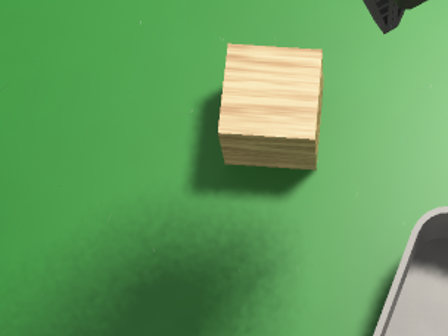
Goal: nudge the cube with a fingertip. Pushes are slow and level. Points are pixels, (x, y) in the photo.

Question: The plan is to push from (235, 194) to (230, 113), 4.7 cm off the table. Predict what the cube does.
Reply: It slides, and turns clockwise by about 25° (seen from above).
